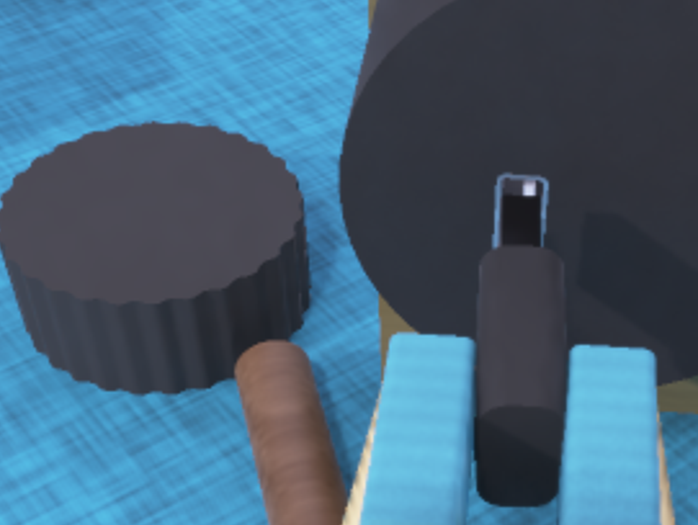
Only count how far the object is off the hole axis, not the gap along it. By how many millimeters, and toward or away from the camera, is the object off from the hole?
3.8 mm toward the camera.

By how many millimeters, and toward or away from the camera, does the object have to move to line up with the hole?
3.8 mm away from the camera.

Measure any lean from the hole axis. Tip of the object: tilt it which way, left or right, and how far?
2.6° to the right
